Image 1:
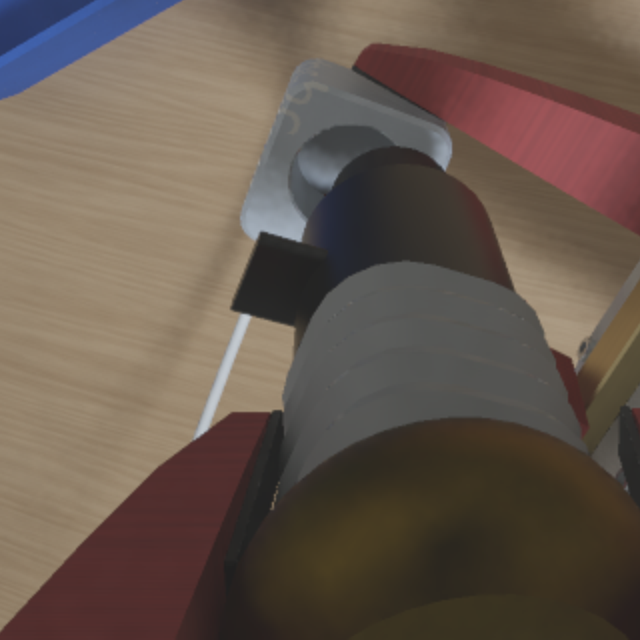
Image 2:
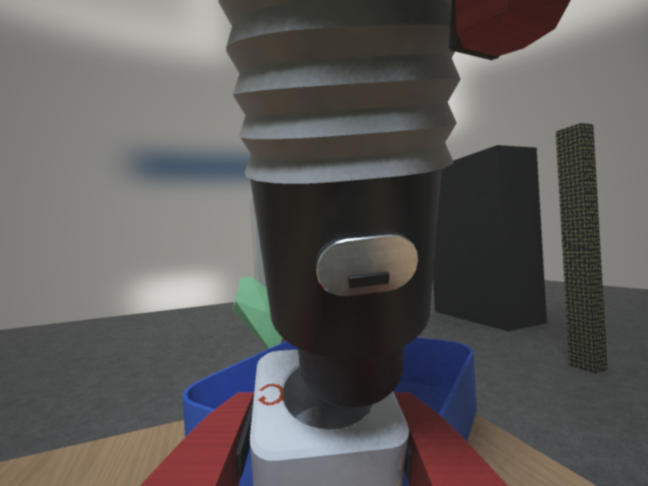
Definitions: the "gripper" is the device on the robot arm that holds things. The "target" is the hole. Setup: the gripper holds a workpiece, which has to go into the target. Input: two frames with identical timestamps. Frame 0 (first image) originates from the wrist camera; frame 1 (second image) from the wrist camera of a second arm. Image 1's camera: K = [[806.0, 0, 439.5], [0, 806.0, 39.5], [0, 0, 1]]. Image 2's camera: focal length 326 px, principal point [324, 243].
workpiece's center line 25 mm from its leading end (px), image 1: [405, 305]
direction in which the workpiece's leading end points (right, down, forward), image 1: [-0.13, -0.31, 0.94]
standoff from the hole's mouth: 9.5 mm
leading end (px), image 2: [350, 366]
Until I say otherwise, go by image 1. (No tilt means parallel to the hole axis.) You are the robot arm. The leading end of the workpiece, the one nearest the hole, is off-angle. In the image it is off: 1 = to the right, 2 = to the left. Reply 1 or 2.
2
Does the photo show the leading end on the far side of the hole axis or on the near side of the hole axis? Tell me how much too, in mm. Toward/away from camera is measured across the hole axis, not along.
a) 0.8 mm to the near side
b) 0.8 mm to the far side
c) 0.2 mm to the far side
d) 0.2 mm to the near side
a
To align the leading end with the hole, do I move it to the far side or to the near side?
far side
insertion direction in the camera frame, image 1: [-0.10, -0.21, 0.97]
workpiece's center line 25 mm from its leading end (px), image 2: [346, 239]
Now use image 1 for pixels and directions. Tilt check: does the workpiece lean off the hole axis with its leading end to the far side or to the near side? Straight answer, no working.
near side
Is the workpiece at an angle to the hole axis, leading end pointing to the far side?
no
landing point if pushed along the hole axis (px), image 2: [348, 408]
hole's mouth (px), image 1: [350, 181]
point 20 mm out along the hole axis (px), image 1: [348, 239]
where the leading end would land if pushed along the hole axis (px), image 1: [389, 175]
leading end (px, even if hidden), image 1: [391, 199]
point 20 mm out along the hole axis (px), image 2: [330, 301]
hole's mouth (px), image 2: [328, 388]
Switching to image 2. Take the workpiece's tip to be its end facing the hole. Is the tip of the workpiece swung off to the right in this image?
Yes.
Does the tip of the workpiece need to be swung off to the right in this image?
No.
